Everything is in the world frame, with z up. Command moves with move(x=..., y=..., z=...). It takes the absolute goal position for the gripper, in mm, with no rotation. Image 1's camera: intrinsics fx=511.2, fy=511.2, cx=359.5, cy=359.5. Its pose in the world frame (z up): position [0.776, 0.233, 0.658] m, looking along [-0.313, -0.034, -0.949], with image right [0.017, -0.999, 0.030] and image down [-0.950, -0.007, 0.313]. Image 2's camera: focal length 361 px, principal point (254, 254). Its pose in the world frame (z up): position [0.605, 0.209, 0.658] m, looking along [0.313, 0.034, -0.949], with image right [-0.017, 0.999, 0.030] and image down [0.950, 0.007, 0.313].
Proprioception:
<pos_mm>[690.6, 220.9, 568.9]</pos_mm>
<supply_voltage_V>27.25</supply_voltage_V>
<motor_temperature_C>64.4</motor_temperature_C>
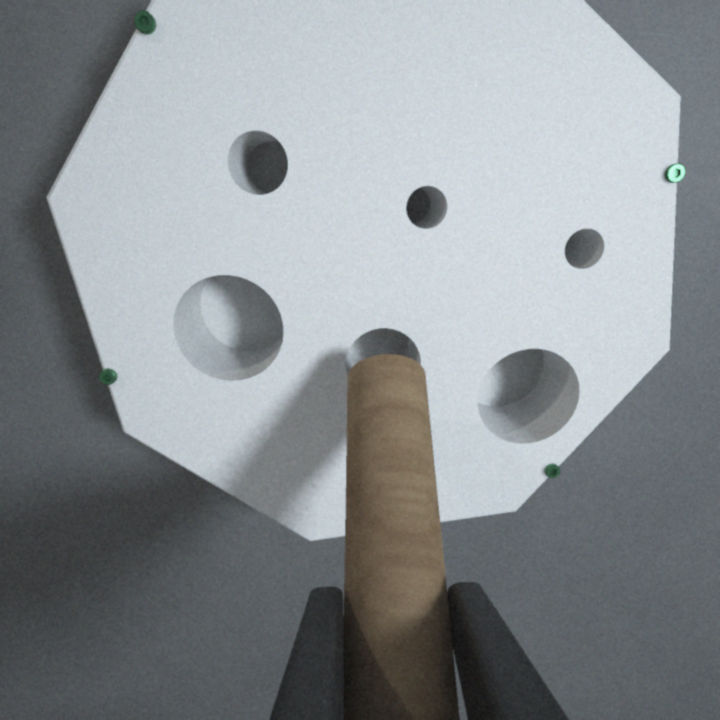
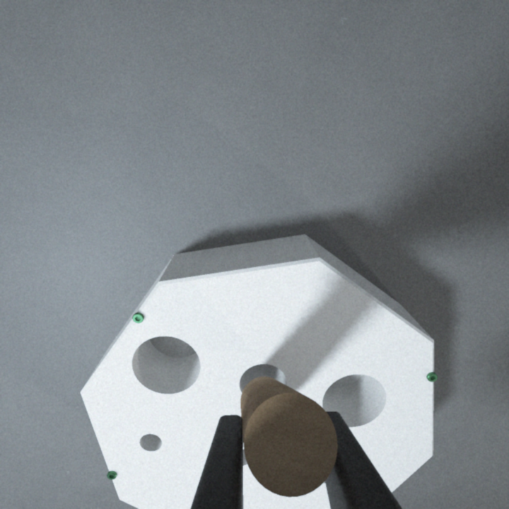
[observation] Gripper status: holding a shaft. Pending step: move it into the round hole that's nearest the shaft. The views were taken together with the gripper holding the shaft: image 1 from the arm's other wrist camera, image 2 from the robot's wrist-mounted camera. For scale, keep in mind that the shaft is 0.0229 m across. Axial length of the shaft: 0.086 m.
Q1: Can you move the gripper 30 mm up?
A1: move(x=690.6, y=220.9, z=598.9)

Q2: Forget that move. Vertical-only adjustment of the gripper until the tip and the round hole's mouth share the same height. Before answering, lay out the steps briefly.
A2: Now at [690.6, 220.9, 568.9]
Move by [0.0, 0.0, -12.7]
x: 690.6 + 0.0 = 690.6
y: 220.9 + 0.0 = 220.9
z: 568.9 - 12.7 = 556.2
=> move(x=690.6, y=220.9, z=556.2)
